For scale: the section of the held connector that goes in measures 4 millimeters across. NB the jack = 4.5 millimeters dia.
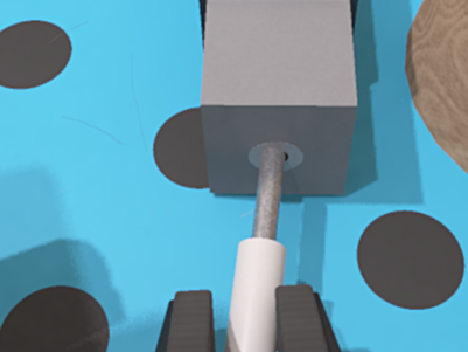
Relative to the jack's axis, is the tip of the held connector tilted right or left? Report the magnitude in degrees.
Right, 5.7°
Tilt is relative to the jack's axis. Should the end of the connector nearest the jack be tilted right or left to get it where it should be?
left
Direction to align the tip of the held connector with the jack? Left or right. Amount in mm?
Right, 0.3 mm
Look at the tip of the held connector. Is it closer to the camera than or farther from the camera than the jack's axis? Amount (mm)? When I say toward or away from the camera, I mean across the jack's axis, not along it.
Closer, 2.2 mm
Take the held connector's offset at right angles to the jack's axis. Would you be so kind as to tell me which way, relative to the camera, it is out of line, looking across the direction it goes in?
Toward the camera
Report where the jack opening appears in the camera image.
(275, 156)
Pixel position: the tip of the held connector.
(273, 151)
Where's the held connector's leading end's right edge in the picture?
(282, 152)
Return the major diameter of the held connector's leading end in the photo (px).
16 px
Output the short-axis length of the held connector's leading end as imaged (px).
9 px
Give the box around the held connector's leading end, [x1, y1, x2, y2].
[265, 146, 282, 155]
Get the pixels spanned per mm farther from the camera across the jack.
3.1
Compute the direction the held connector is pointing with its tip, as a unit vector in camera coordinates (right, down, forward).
[0.12, -0.79, 0.60]
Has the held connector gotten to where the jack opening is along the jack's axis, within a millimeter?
Yes
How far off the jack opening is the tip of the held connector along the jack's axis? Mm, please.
0.3 mm
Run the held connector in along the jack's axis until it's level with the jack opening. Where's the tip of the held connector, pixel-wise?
(273, 150)
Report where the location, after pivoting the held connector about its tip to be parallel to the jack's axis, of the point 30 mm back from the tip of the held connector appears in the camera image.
(273, 325)
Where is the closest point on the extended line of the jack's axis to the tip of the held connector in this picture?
(275, 158)
